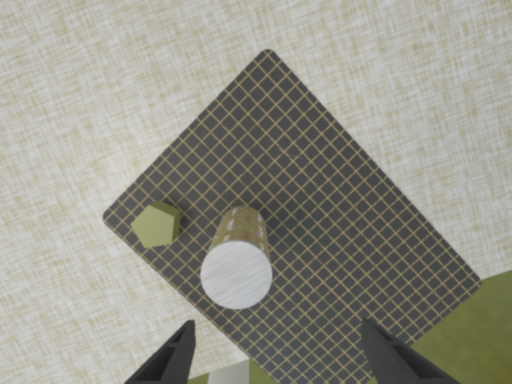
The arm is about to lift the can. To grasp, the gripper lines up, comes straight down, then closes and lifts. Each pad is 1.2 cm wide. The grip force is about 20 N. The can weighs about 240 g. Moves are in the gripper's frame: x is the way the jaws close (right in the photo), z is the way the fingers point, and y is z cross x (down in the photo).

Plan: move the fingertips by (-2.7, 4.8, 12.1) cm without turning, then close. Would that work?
No

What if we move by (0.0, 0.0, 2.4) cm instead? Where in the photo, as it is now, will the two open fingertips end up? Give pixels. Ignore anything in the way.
(204, 303) and (344, 302)

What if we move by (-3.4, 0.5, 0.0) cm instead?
(115, 343) and (281, 342)

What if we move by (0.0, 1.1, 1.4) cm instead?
(202, 335) and (349, 334)

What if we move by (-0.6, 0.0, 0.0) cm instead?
(181, 332) and (346, 331)

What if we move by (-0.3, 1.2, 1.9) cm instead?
(198, 332) and (341, 331)

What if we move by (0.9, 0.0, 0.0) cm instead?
(216, 332) and (381, 331)
